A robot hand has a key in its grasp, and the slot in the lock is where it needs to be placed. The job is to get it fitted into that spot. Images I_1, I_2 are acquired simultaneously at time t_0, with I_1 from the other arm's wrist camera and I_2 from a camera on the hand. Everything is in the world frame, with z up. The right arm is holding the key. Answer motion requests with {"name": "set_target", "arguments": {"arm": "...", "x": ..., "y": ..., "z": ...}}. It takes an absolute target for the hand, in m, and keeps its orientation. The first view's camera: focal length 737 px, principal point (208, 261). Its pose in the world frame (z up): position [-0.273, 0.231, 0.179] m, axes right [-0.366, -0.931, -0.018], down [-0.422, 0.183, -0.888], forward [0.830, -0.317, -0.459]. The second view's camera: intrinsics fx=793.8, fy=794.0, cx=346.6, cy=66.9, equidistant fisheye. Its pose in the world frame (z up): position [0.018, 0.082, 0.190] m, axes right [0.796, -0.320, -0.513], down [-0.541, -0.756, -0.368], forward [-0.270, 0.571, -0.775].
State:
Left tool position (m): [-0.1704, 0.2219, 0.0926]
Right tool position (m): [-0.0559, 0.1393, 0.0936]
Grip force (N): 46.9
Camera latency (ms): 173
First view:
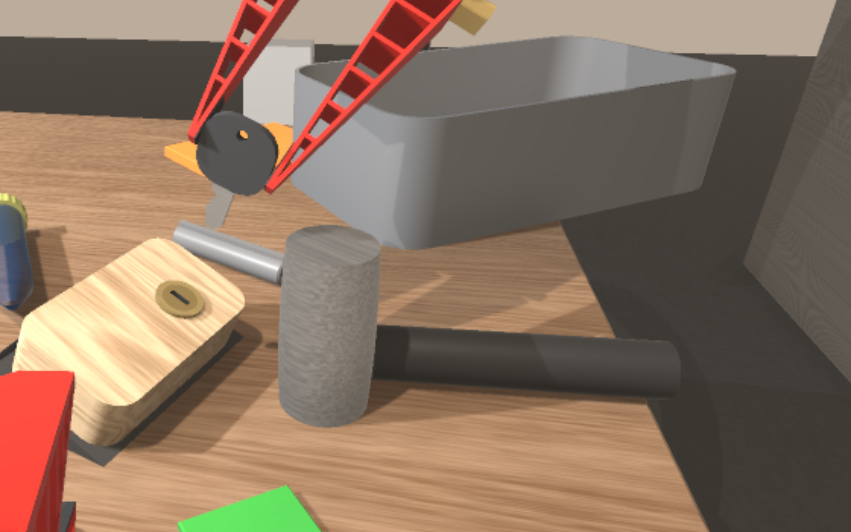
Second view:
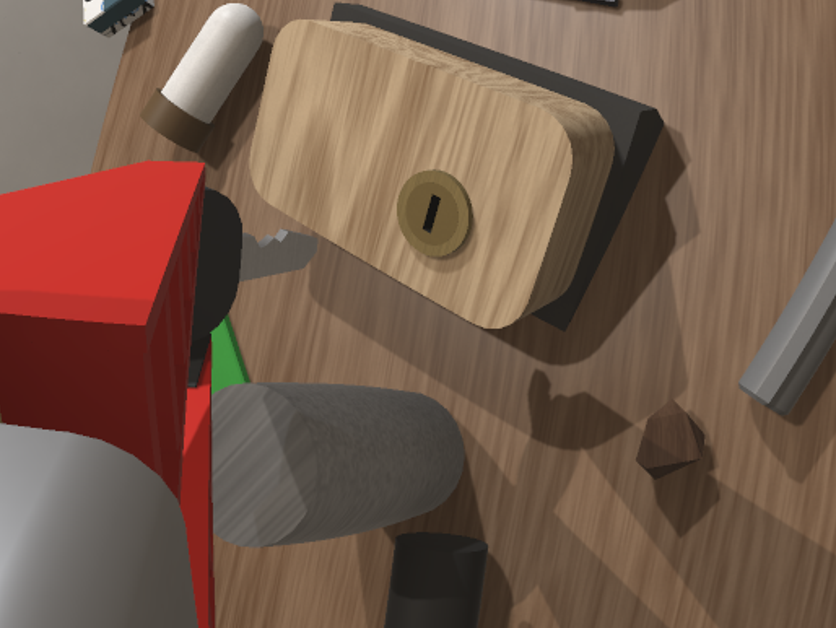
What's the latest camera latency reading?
173 ms
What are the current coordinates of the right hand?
[-0.0559, 0.1393, 0.0936]
